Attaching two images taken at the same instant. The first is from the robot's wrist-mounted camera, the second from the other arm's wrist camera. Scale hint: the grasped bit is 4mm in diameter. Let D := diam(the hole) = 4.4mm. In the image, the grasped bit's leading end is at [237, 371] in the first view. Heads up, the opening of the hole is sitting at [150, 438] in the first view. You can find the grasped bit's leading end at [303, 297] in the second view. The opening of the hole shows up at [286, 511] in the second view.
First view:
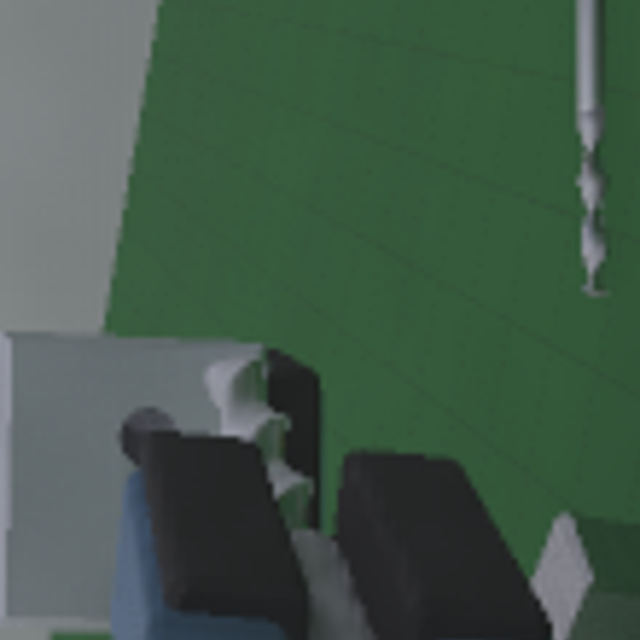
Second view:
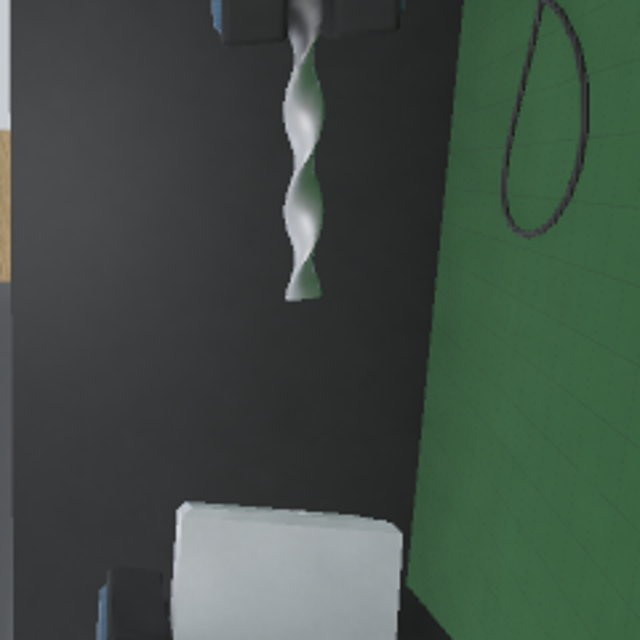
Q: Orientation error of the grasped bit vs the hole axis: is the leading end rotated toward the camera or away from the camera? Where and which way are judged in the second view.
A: Away
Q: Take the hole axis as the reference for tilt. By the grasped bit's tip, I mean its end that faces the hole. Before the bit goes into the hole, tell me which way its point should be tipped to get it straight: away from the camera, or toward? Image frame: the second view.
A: Toward
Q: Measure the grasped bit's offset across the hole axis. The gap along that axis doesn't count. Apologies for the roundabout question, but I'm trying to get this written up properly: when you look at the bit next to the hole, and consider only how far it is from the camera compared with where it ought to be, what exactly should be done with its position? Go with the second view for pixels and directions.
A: Move it closer to the camera
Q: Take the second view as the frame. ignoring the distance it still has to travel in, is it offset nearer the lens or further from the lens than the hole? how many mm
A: further from the lens, 3 mm
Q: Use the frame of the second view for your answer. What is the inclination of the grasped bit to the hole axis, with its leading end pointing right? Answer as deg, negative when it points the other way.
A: 4
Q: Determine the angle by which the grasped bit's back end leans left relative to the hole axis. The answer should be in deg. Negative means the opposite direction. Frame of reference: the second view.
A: 4
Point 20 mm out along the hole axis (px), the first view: [215, 418]
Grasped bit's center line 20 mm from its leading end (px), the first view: [277, 490]
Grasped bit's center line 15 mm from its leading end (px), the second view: [303, 152]
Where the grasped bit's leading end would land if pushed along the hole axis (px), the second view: [288, 510]
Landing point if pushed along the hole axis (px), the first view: [159, 402]
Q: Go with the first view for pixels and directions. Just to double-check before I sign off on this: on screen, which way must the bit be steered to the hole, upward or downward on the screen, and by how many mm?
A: Downward, 3 mm
